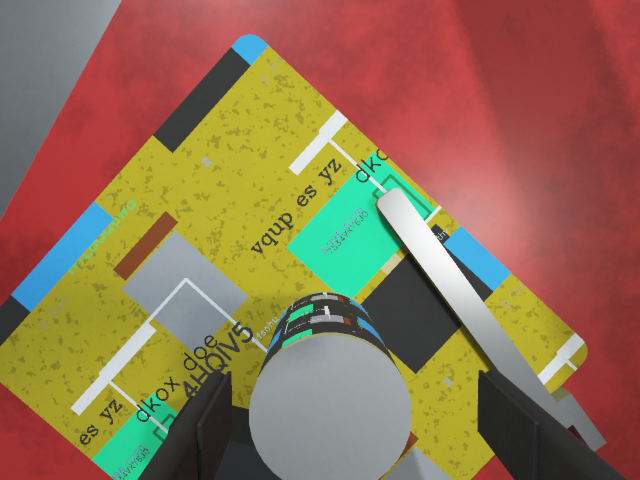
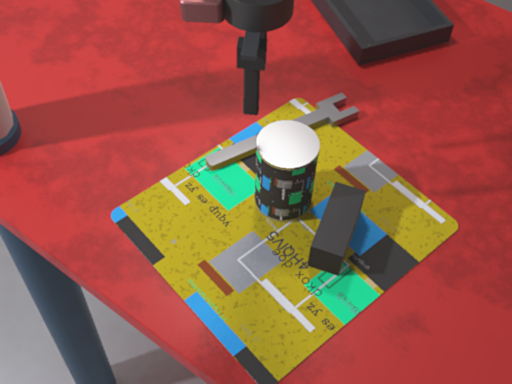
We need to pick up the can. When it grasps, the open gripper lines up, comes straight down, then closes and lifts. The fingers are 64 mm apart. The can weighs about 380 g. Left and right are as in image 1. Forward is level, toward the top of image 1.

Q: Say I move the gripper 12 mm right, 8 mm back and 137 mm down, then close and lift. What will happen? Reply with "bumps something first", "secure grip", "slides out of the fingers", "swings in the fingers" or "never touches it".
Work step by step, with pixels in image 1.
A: Open fingertips: [300, 311] and [408, 311]
Their height above the table: 50 mm
Way in: a finger hits the can at [293, 344].
Answer: bumps something first
